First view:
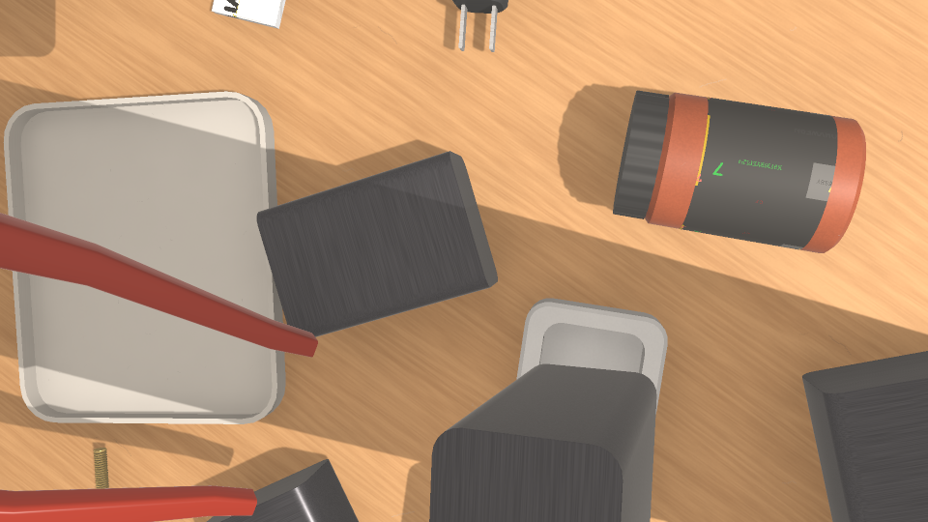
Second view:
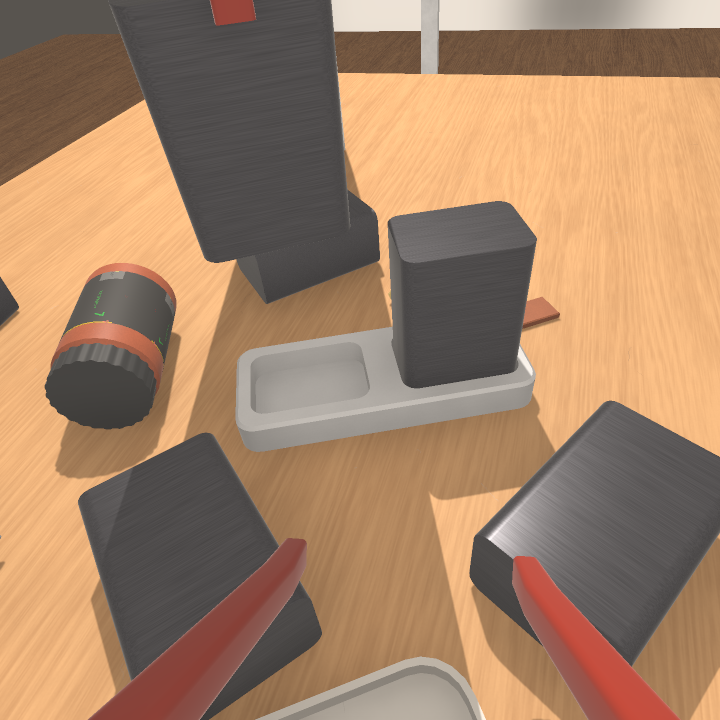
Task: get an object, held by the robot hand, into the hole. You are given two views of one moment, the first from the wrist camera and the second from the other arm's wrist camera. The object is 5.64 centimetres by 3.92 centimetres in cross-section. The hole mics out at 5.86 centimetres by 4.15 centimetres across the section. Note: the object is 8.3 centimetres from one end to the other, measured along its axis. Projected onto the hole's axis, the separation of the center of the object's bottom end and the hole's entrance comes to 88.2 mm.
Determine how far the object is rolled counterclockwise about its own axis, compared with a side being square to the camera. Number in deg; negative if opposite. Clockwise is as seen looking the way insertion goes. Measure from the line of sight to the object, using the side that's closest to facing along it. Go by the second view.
2
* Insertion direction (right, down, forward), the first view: [0.16, -0.06, 0.99]
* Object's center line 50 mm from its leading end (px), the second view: (243,89)
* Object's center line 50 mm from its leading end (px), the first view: (552,517)
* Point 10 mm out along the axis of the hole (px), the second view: (305,361)
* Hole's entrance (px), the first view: (585,397)
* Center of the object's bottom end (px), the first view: (586,460)
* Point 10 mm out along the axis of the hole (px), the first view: (585,403)
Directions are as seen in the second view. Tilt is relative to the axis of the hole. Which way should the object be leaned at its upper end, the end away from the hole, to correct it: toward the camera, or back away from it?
Back away from it
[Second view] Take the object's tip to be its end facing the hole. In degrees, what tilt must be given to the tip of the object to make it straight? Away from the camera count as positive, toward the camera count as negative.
-9°
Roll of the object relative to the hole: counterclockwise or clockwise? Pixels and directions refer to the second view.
Counterclockwise
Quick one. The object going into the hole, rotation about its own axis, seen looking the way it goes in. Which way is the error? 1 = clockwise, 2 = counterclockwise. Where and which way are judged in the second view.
2
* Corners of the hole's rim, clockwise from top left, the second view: (250,357), (359,340), (372,396), (250,416)
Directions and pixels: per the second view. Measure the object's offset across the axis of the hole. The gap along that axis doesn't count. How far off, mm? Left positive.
1.5 mm
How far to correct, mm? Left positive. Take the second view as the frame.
-1.5 mm
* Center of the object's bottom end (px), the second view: (271,217)
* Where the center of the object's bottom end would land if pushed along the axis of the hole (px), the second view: (305,376)
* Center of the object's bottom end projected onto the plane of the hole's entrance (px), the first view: (586,394)
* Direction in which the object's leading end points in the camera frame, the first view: [0.32, -0.04, 0.95]
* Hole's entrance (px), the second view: (308,375)
